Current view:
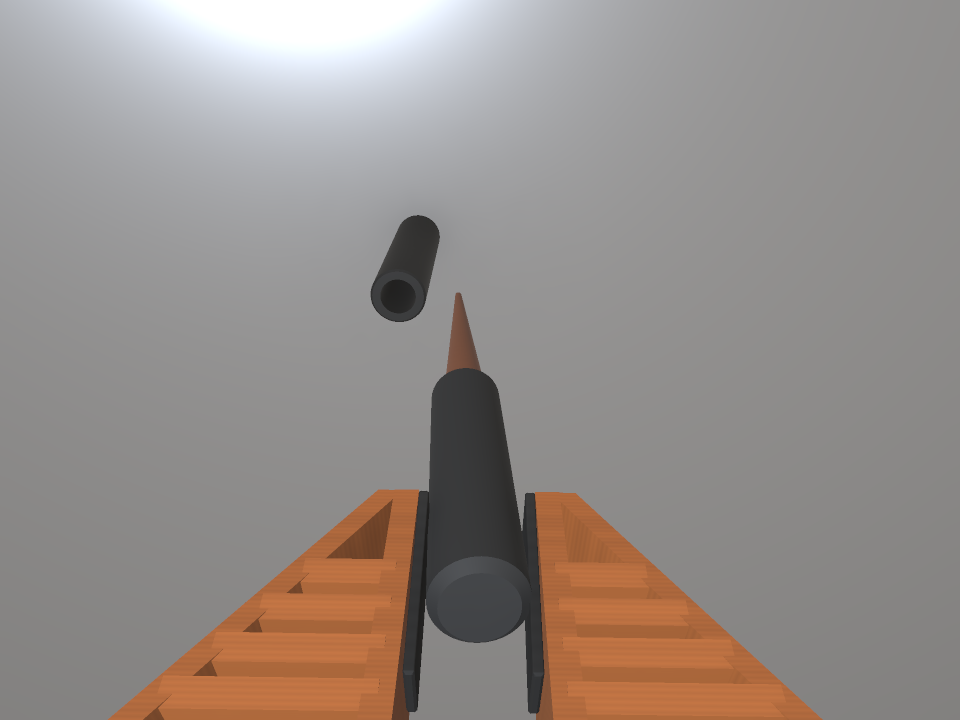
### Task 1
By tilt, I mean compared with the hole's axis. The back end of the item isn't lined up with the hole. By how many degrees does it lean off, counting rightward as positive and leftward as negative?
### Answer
+3°
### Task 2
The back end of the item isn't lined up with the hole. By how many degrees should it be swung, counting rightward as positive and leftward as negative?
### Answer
-3°
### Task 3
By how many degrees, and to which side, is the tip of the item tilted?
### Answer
3° to the left
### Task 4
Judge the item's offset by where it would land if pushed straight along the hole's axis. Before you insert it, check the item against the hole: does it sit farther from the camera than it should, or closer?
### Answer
Closer
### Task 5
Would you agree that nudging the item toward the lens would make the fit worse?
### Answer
Yes
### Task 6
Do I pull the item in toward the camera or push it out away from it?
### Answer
Push it out away from the camera, 4 mm.
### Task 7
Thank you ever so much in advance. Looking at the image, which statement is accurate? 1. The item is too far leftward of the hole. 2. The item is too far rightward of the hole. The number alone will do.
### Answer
2
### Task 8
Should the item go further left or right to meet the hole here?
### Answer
left
